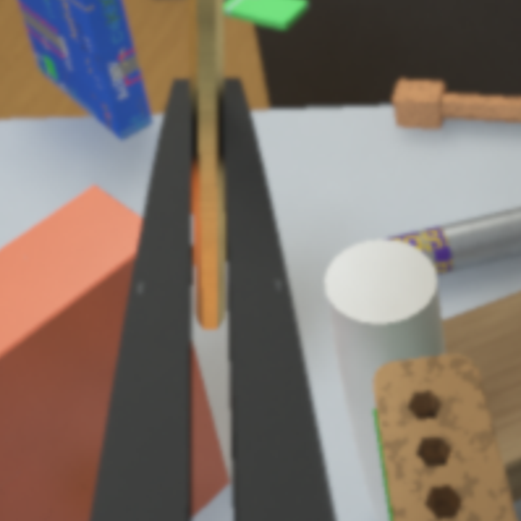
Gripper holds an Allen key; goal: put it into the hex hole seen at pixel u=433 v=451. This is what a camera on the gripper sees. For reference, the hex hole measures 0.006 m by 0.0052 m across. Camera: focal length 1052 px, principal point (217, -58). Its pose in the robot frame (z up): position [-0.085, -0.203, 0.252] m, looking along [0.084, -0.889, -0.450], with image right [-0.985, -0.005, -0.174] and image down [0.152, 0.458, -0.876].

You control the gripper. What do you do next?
Tilt the Allen key's rear end 9° left and 4° to the far side, pivoting on its leading end. Move the Allen key 3.34 cm right and 2.23 cm to the near side. Then slide it straight in.
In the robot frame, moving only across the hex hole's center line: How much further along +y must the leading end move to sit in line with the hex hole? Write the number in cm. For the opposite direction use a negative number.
1.93
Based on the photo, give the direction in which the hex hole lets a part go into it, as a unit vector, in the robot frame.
[0.00, -0.08, -1.00]
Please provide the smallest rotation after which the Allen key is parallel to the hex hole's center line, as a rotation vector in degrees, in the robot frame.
[3, 10, -1]
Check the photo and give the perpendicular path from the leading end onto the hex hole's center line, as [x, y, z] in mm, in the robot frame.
[-35.2, 19.3, -1.6]
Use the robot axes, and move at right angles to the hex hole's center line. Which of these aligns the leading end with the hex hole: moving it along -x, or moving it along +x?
-x
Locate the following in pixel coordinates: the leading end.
(210, 319)
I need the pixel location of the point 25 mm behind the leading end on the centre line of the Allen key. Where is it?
(208, 226)
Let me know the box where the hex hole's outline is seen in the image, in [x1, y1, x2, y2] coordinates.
[416, 436, 451, 467]
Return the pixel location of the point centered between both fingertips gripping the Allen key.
(207, 103)
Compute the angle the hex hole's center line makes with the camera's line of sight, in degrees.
32
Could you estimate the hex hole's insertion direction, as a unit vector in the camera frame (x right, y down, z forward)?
[0.17, 0.83, 0.52]
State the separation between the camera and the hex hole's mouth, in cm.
19.9 cm
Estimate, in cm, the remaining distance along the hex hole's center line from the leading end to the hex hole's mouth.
1.58 cm
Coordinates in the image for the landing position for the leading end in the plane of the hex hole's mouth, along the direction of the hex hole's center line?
(225, 374)
